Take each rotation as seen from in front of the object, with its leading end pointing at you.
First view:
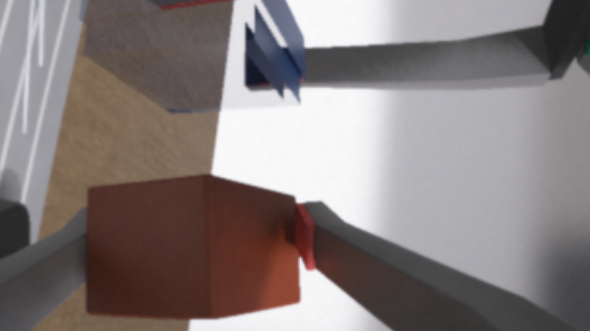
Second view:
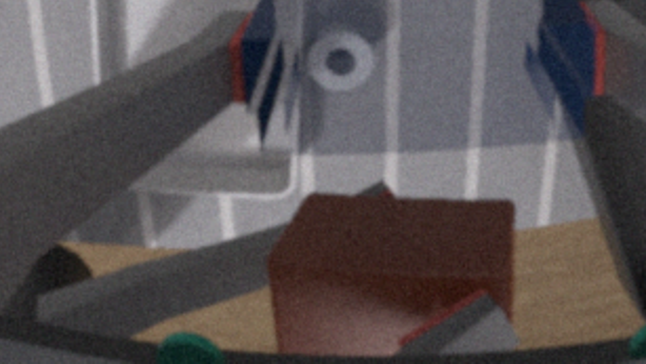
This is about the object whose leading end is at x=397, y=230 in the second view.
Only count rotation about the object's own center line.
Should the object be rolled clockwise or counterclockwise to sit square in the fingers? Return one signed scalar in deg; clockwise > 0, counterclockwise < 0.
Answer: -30
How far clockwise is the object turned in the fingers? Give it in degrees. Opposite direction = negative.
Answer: +30
